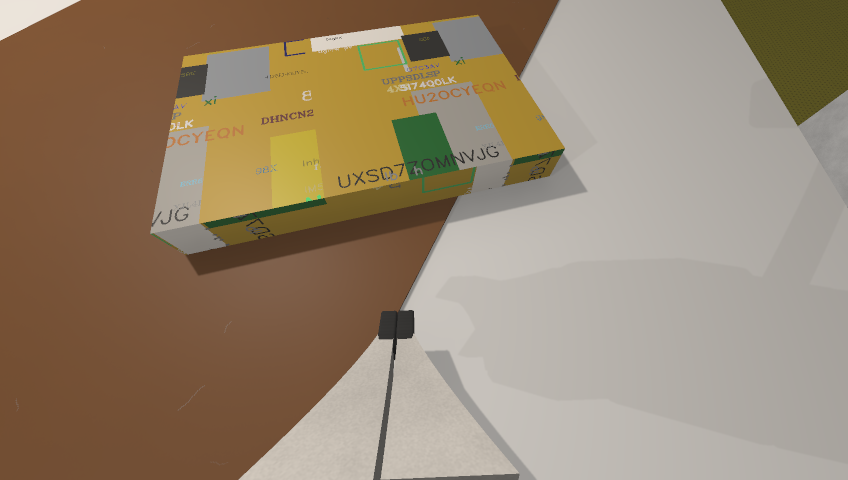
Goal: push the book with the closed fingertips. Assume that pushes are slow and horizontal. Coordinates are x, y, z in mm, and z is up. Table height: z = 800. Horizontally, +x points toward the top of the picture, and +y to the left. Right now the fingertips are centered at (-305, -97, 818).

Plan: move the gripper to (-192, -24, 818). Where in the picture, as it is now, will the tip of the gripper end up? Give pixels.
(286, 130)

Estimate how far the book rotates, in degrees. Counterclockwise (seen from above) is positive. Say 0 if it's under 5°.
-25

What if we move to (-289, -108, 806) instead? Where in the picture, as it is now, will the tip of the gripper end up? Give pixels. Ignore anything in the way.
(424, 289)
